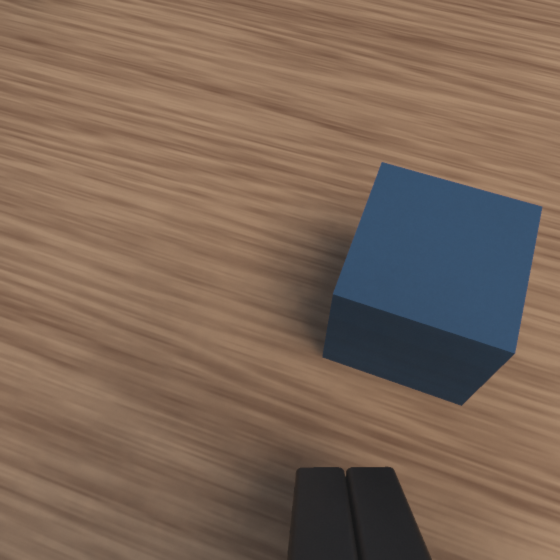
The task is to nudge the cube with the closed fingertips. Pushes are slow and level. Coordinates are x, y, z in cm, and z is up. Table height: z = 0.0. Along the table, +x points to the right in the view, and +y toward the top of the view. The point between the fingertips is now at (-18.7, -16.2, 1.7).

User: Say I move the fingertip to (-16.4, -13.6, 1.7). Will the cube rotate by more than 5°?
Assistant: Yes.
